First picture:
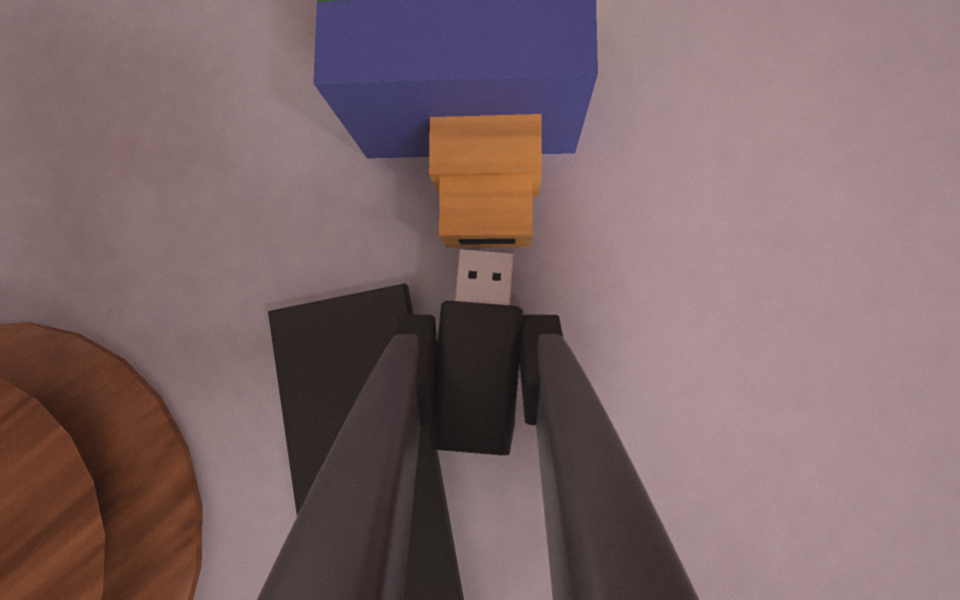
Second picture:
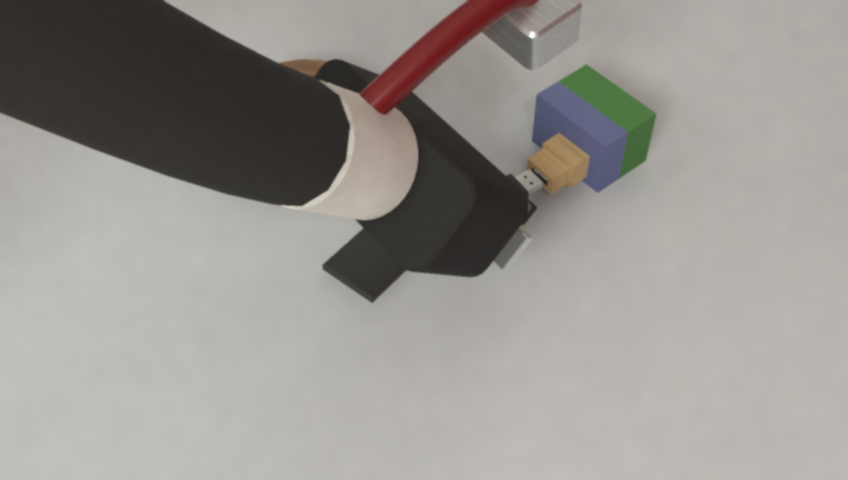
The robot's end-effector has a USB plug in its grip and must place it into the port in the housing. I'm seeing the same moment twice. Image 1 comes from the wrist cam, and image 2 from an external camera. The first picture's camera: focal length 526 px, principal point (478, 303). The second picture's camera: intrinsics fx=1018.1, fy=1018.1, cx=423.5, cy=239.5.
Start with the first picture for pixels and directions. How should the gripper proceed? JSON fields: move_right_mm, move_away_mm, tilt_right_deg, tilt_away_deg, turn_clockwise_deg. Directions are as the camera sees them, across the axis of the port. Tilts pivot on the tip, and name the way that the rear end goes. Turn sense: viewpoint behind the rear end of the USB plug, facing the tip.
{"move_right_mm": 0.1, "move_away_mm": 0.3, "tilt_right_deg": 5, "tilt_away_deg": 1, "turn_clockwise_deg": -4}

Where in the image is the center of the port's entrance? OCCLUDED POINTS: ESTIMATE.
(487, 241)

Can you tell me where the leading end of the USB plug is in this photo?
(486, 252)

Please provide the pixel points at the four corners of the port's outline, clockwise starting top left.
(457, 239), (515, 238), (515, 243), (460, 244)

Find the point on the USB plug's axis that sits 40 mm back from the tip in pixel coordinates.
(471, 434)

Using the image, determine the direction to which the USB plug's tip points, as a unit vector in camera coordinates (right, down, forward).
[0.08, -0.99, 0.13]

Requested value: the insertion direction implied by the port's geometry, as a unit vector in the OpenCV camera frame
[0.00, -0.99, 0.12]

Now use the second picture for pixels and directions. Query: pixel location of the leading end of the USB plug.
(535, 178)

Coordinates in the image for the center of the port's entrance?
(539, 176)

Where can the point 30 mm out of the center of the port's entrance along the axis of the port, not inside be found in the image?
(499, 202)

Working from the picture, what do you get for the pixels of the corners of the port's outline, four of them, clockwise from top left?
(531, 166), (548, 179), (547, 186), (531, 173)

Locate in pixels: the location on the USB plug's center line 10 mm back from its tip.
(521, 185)

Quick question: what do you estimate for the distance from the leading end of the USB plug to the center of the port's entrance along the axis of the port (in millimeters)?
2.6 mm

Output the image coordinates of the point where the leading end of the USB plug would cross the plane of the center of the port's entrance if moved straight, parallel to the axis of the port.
(539, 176)

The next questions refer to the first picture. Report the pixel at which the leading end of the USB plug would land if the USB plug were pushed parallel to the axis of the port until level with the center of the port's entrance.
(486, 241)
